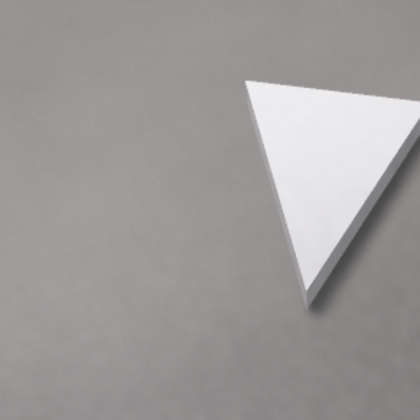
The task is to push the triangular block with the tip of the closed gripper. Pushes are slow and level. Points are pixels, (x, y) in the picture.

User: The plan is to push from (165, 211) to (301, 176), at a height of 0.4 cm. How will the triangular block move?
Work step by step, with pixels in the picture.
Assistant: In the picture, it goes mostly right.
The center of mass is at (327, 165). Projected to the push's height, it's at (326, 170).
The push's line passes through the center of mass.
Pushing right, through the center of mass, slides it with almost no turn.
Answer: It slides along with almost no turn.
